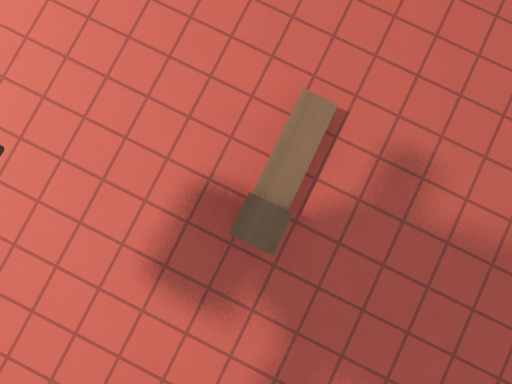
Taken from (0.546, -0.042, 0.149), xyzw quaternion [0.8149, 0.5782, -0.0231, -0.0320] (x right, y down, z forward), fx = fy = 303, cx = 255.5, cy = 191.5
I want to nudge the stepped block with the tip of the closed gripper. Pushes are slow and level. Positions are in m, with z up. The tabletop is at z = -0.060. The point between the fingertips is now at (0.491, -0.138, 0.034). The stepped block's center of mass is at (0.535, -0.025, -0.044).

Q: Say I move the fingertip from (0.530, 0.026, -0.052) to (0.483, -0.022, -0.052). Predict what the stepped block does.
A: It slides, and turns counterclockwise by about 55° (seen from above).
